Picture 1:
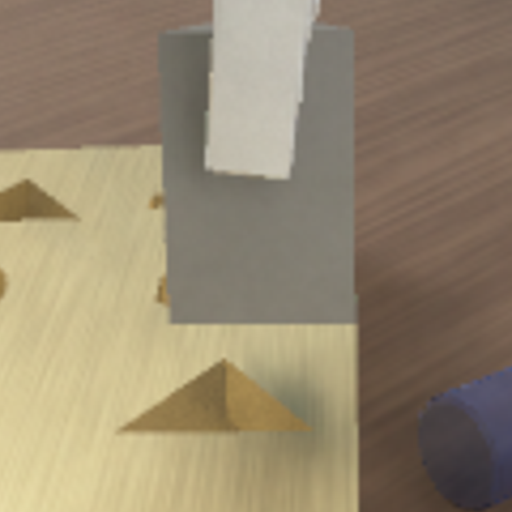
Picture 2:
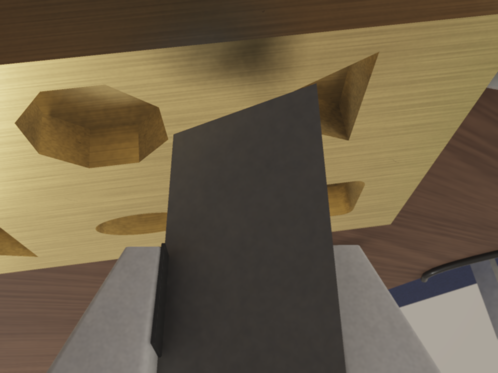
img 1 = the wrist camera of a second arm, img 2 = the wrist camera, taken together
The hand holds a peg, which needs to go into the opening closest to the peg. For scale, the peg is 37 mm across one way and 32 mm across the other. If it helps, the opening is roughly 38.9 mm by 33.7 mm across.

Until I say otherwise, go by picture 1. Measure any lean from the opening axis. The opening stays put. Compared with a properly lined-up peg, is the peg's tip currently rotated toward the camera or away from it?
The tip is rotated 7° toward the camera.
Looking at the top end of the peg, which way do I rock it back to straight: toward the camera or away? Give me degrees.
Toward the camera, 7°
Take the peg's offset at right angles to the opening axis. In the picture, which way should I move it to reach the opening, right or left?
left
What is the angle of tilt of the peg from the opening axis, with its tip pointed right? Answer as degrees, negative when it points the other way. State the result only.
-1
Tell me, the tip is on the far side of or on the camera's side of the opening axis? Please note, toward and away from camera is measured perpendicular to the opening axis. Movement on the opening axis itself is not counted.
Far side
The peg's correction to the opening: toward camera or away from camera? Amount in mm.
Toward camera, 18 mm.
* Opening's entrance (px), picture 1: [217, 405]
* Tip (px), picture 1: [265, 308]
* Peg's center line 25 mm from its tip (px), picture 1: [262, 189]
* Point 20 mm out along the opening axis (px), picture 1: [211, 312]
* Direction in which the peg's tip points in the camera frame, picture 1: [0.01, 0.92, 0.39]
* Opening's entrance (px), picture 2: [321, 106]
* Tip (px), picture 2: [261, 133]
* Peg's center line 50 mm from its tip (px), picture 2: [268, 350]
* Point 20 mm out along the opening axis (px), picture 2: [337, 169]
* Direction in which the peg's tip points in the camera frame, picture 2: [-0.01, -0.89, 0.46]
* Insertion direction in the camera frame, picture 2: [-0.13, -0.88, 0.45]
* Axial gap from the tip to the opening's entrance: 13 mm
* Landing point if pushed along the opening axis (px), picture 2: [254, 92]
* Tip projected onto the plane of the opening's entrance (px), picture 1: [267, 364]
